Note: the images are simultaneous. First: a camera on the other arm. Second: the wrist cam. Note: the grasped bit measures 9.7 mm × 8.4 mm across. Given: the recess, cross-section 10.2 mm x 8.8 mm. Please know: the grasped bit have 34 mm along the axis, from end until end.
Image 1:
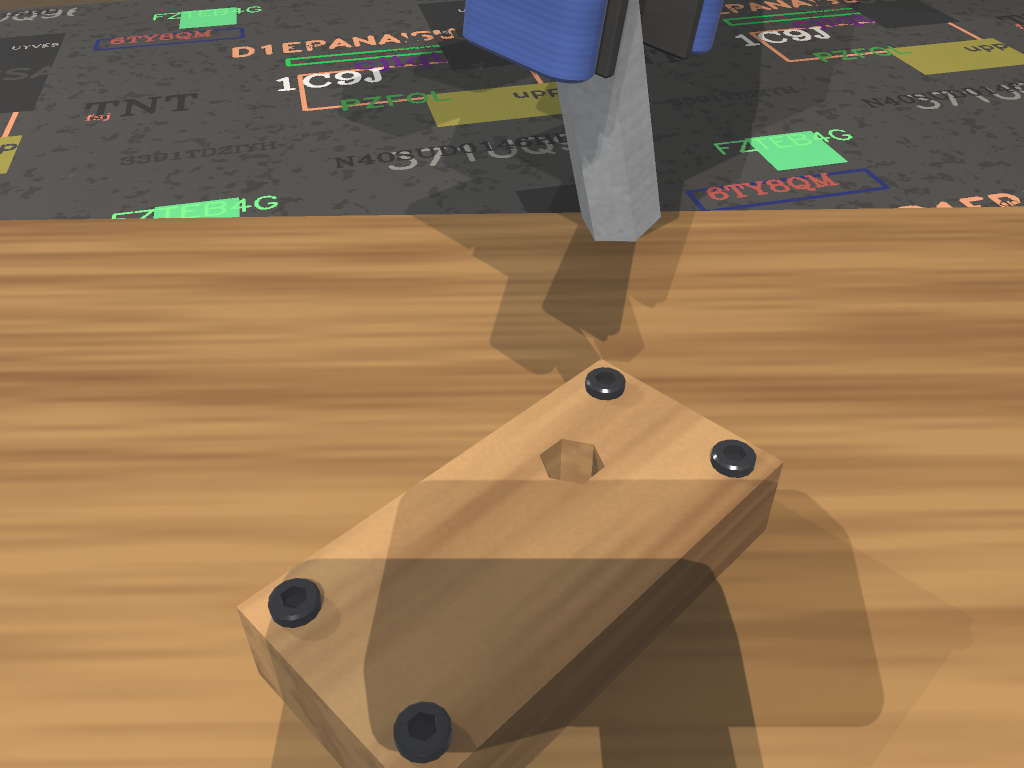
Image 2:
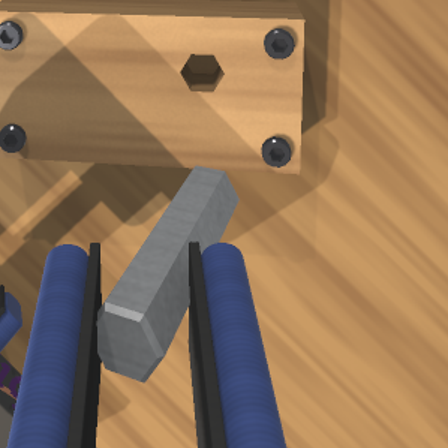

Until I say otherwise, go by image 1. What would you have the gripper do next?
Swing the grasped bit's rear end 10° right and 13° farther from the camera, pivoting on its tip. Shift the grasped bit 4.5 mm left and 0.7 mm farther from the camera. Then push it straight in.
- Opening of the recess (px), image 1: (571, 460)
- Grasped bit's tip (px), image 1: (621, 220)
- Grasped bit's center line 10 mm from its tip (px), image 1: (611, 154)
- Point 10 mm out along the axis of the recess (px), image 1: (574, 411)
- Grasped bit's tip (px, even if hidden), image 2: (210, 191)
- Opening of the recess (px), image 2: (202, 73)
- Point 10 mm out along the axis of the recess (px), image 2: (201, 90)
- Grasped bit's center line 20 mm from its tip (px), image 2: (166, 268)
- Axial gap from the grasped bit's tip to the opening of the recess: 42.1 mm
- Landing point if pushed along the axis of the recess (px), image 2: (212, 90)
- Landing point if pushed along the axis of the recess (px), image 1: (601, 466)
